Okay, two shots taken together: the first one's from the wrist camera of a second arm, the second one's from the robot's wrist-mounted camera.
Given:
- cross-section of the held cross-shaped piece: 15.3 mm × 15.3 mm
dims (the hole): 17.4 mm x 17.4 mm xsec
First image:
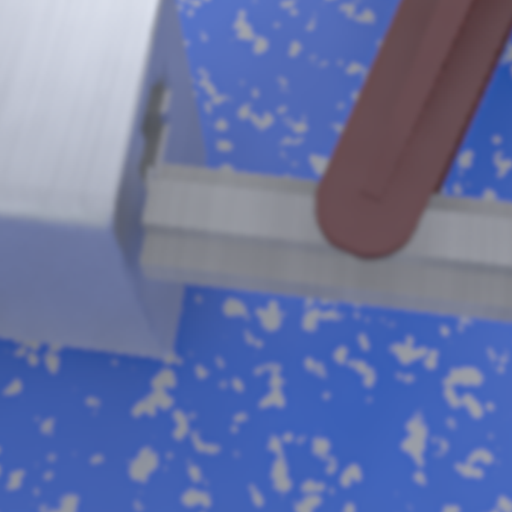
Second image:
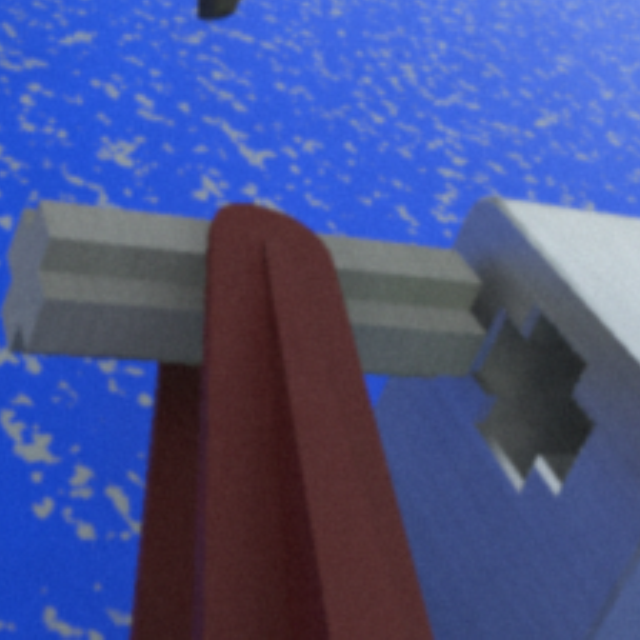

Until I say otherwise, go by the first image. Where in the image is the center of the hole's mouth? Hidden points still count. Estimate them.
(156, 126)

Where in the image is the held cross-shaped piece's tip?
(153, 220)

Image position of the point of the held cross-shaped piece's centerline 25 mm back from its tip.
(320, 239)

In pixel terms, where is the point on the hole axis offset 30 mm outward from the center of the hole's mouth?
(347, 147)

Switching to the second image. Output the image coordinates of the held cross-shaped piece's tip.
(445, 313)

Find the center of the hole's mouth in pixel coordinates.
(527, 395)

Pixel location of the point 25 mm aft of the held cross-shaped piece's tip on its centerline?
(282, 298)

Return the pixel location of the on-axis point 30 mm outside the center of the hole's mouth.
(314, 383)

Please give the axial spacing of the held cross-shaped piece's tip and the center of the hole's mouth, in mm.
3

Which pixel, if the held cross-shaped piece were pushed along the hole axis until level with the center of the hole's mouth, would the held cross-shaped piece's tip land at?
(461, 315)

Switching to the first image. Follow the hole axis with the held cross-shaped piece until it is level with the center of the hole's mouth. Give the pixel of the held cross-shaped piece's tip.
(136, 218)

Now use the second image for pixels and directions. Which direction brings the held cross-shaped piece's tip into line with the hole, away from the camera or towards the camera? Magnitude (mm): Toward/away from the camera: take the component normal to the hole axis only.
12 mm towards

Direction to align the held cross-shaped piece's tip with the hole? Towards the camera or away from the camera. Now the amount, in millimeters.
12 mm towards

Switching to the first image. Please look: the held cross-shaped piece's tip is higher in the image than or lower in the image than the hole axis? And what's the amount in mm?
14 mm lower
